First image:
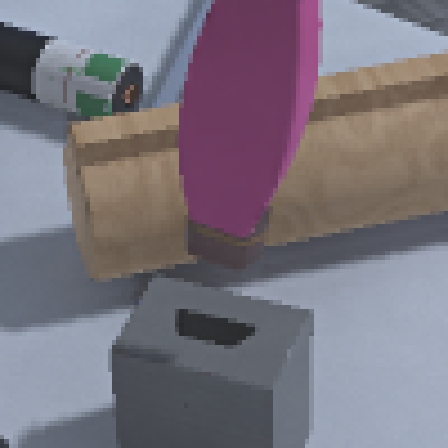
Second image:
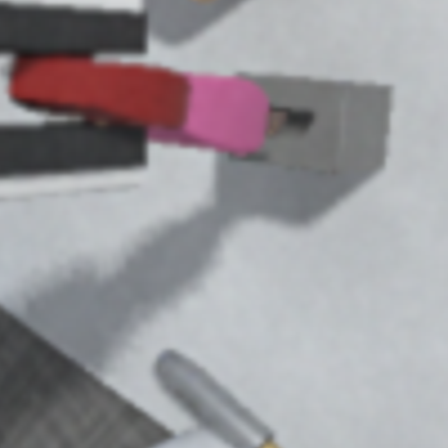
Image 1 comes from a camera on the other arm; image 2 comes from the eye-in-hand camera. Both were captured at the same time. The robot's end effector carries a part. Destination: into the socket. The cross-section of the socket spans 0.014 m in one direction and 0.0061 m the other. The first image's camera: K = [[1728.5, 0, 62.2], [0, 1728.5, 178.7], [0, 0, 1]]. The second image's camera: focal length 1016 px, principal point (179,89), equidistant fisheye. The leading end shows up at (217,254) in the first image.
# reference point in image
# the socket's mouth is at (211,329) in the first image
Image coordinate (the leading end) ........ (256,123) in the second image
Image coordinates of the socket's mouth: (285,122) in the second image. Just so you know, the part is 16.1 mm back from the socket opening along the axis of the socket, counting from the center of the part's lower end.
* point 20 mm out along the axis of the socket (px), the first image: (206,233)
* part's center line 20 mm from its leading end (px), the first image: (238,149)
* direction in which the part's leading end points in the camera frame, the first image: [-0.10, 0.80, 0.59]
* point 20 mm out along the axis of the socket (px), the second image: (240,123)
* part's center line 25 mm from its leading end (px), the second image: (212,114)
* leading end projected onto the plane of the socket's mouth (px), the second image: (292,122)
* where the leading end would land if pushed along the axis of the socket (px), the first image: (221,331)
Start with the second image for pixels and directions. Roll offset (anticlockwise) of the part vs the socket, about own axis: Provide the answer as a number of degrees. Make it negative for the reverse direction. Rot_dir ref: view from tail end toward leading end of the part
1
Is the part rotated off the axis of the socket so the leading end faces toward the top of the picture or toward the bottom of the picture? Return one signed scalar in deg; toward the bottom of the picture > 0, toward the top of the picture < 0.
4
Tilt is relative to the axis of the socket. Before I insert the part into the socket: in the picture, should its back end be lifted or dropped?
Dropped
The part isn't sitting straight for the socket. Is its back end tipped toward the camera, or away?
Toward
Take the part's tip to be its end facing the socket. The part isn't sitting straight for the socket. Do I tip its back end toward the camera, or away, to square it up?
Away
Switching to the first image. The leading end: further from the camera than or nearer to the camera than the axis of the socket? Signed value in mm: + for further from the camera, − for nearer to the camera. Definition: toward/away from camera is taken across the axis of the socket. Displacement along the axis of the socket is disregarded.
-0.6
